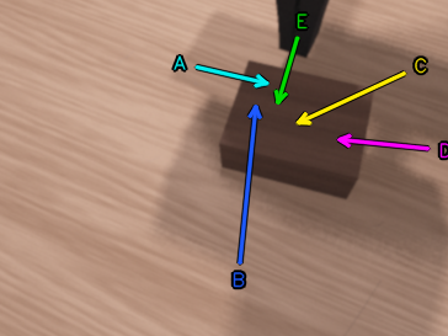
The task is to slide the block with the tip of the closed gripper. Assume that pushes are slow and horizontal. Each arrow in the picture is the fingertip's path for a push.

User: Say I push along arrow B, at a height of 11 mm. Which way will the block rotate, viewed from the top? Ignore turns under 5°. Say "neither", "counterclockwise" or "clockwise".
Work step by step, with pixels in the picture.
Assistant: The push goes from [239, 262] to [255, 106].
In the picture, it goes mostly up.
The center of mass is at [296, 128].
The push's line passes left of the center of mass.
Pushing up, left of the center of mass, turns it clockwise.
Answer: clockwise
